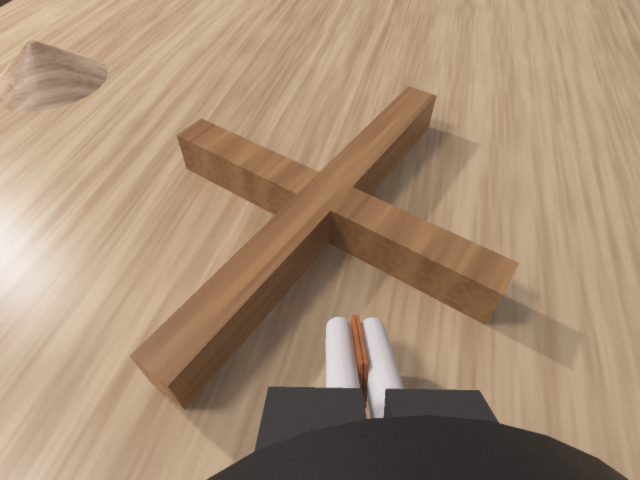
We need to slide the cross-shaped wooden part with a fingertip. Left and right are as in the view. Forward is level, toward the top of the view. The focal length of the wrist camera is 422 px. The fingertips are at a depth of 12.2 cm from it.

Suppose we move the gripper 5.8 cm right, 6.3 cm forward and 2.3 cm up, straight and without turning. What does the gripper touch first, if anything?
The cross-shaped wooden part

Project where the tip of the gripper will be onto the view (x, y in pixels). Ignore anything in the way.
(517, 137)

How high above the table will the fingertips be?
3.3 cm

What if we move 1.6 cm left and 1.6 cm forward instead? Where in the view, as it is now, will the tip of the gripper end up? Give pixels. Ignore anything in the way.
(301, 287)

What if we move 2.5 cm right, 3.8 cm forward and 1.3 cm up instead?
(427, 208)

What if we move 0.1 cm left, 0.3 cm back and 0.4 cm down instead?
(351, 349)

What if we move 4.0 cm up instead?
(367, 245)

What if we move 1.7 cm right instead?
(414, 333)
